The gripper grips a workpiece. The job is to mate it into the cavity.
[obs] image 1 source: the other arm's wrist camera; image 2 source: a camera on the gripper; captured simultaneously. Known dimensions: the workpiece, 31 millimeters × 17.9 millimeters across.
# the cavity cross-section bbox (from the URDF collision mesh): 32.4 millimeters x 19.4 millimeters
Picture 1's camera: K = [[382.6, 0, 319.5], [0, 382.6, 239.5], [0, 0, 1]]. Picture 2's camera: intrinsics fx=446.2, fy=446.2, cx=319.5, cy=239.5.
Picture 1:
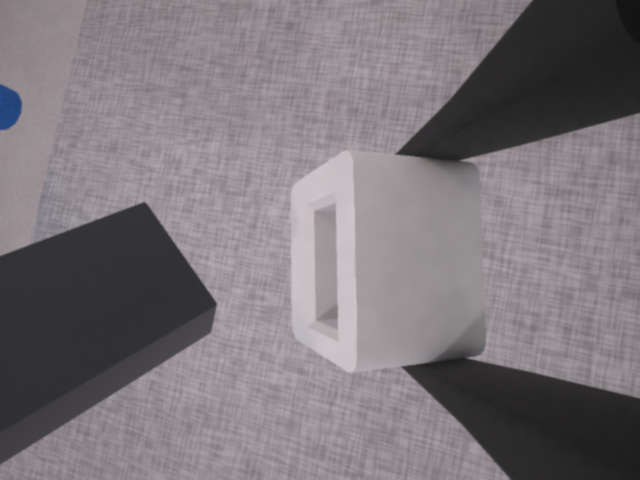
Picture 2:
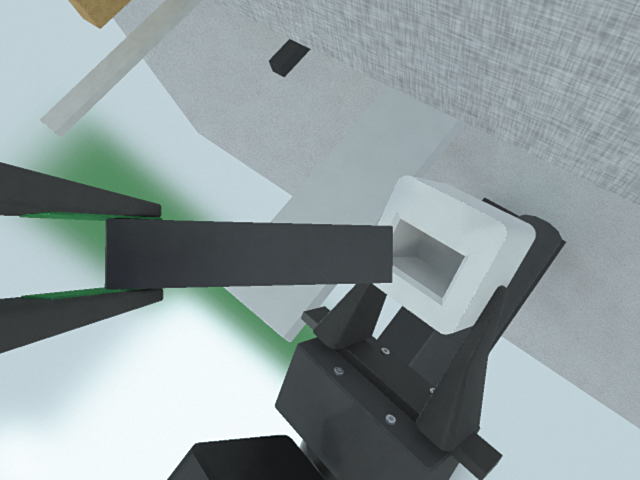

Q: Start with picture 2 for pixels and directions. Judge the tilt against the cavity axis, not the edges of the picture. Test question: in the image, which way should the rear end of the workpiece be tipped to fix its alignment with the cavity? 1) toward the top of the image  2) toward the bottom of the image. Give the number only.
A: 2
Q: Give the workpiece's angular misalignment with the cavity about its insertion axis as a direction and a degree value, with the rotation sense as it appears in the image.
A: anticlockwise 28 deg
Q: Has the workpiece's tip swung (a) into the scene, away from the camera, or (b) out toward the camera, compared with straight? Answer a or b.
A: b
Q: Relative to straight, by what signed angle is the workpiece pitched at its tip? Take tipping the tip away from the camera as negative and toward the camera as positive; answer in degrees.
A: +29°
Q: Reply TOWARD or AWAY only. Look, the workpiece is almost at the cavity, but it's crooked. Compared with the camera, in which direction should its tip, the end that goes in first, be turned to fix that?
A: AWAY
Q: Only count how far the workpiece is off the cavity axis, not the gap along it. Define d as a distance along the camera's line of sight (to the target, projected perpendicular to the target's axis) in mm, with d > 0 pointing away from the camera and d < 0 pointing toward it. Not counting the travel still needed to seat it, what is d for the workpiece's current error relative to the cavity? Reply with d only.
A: -1.3
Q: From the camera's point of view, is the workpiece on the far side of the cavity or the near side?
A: The near side
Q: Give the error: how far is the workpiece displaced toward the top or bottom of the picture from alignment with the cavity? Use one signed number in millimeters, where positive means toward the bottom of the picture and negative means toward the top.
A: -2.2 mm
